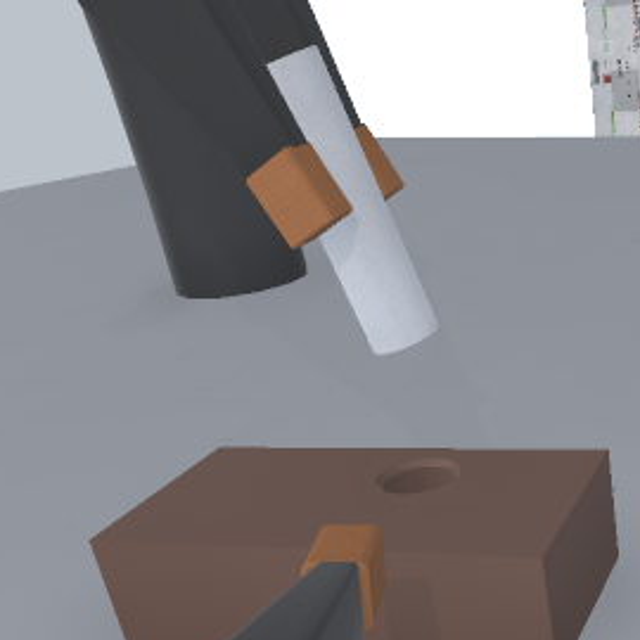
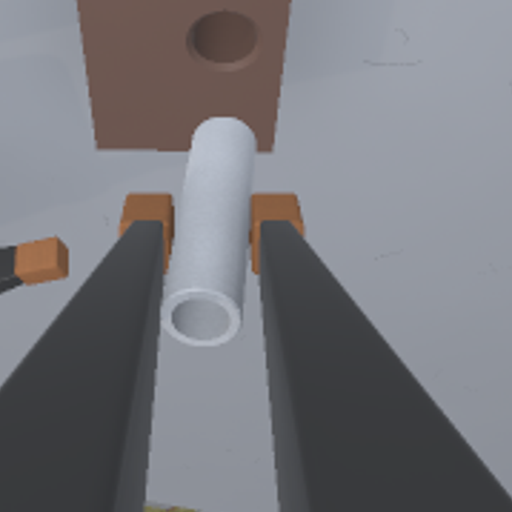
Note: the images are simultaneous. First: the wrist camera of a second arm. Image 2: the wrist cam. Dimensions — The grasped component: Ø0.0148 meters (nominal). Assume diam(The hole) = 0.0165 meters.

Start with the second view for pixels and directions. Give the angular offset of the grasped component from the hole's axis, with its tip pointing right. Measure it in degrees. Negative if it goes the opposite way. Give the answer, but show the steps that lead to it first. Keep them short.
Tip at (224, 144)
50 mm back along its center line: (204, 295)
If it were straight, that would be at (225, 333)
The difference has a component of 20.9 px left
At about 5.31 px/mm, that's 20.9 / 5.31 = 3.9 mm
Its back end leans asin(3.9 / 50) = 4° that way, so its tip points right
So: 4
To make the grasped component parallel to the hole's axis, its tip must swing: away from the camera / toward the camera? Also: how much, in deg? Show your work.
Tip at (224, 144)
50 mm back along its center line: (204, 295)
If it were straight, that would be at (225, 333)
The difference has a component of 31.7 px toward the camera
At about 2.76 px/mm, that's 31.7 / 2.76 = 11.5 mm
Its back end leans asin(11.5 / 50) = 13° that way, so its tip points away from the camera
So: toward, 13°
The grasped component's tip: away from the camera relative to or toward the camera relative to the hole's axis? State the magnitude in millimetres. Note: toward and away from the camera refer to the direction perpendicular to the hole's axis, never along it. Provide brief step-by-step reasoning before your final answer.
The second view: tip at (224, 144), hole at (224, 42)
The first view: tip at (406, 338), hole at (417, 475)
Let g be the gap along the axis, d the offset away from the second view's camera, and s the offset to the right in the second view
s ≈ -0.3 mm
In the second view it looks 22.9 mm out along the axis: 0.64 g + 0.77 d = 22.9
In the first view it looks 28.7 mm out along the axis: 0.93 g - 0.16 d + 0.34 s = 28.7
Solving: g = 31.6 mm, d = 3.5 mm
So: away, 3.5 mm
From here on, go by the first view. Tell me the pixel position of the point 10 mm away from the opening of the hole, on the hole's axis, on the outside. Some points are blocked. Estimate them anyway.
(410, 434)
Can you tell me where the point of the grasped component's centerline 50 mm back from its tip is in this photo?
(295, 94)
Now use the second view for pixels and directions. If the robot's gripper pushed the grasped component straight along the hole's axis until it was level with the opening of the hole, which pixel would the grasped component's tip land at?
(223, 53)
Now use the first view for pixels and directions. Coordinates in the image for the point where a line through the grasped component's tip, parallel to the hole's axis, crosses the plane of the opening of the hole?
(431, 475)
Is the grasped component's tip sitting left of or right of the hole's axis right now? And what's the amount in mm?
right, 3.0 mm
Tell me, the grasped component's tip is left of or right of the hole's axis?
right
